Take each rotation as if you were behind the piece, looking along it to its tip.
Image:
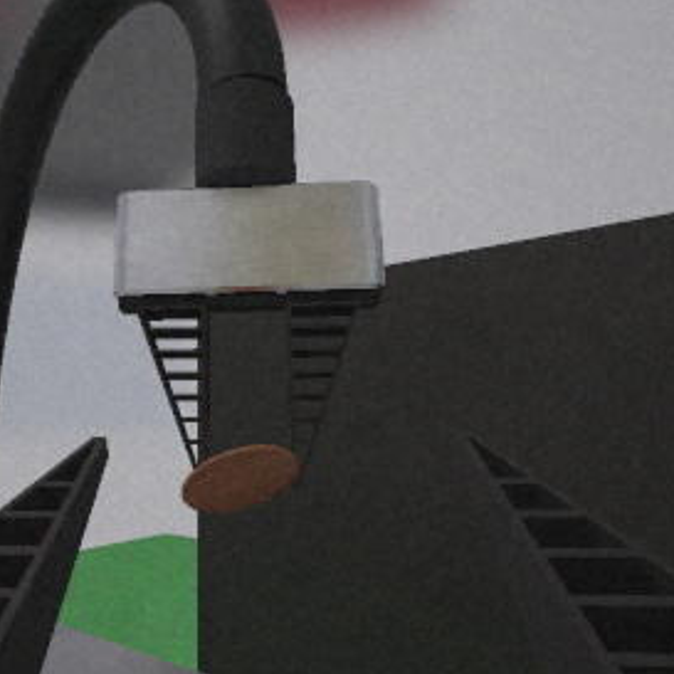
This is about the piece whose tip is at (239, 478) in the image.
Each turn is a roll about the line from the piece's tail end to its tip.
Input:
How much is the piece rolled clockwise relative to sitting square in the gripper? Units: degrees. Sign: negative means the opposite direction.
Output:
16.6
